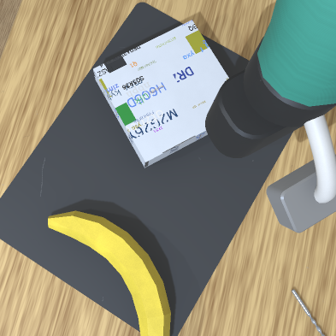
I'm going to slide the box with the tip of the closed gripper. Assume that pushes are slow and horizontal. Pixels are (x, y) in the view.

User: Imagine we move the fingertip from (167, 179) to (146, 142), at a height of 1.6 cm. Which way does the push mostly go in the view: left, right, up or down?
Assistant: up

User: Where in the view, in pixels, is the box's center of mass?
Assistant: (168, 93)

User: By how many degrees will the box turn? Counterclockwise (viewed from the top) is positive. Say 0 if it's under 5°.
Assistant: -13
